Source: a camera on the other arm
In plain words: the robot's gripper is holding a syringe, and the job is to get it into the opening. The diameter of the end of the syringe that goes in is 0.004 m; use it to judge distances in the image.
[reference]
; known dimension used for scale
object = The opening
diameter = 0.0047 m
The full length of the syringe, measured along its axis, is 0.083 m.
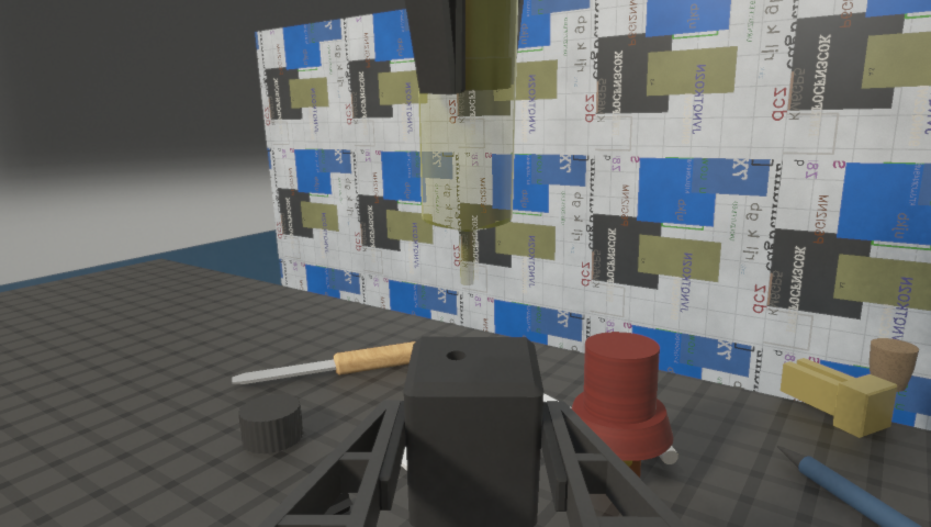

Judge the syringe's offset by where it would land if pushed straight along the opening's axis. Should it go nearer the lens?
Yes

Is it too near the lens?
No

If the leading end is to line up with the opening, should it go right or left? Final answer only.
left

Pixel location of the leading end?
[467, 283]

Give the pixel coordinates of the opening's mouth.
[456, 355]

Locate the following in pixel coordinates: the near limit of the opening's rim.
[456, 360]

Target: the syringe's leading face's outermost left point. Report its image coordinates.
[460, 283]

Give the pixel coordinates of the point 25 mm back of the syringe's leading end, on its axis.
[467, 179]

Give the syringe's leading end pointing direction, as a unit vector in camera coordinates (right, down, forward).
[0.00, 0.94, 0.35]

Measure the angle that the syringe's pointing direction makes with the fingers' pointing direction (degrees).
0

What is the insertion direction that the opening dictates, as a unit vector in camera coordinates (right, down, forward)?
[0.00, 0.94, 0.35]

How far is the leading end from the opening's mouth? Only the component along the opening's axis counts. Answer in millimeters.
16 mm

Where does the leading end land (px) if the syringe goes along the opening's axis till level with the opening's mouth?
[467, 341]
